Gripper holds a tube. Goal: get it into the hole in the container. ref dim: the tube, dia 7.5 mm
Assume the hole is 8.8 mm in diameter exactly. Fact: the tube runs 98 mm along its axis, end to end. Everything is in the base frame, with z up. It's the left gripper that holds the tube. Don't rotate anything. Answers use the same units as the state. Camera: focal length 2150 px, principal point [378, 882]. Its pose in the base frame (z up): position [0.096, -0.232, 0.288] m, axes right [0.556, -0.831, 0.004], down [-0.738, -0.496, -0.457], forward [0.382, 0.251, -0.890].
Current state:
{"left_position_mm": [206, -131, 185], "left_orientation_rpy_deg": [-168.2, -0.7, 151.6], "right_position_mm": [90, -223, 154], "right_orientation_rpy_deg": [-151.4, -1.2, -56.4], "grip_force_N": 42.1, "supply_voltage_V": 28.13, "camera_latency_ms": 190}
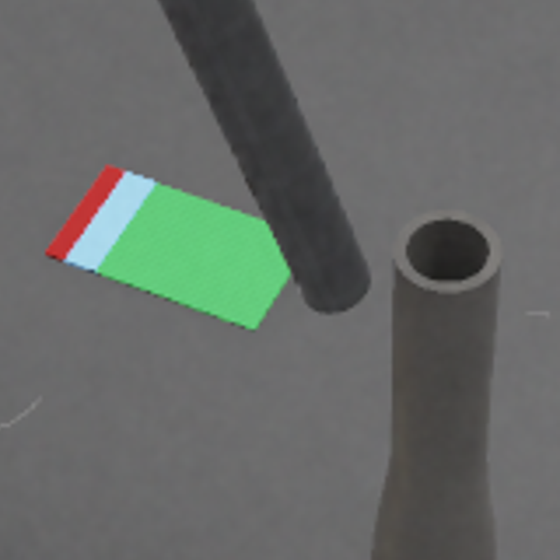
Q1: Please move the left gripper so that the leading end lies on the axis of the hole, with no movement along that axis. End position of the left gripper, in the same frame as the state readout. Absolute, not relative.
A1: [217, -138, 185]

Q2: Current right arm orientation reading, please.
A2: [-151.4, -1.2, -56.4]
